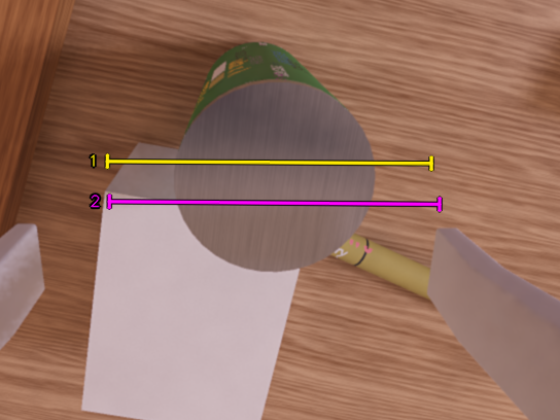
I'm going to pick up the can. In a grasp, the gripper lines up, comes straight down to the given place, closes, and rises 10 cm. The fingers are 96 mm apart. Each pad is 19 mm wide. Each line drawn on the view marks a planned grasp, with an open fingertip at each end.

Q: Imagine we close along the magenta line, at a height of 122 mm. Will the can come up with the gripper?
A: Yes.
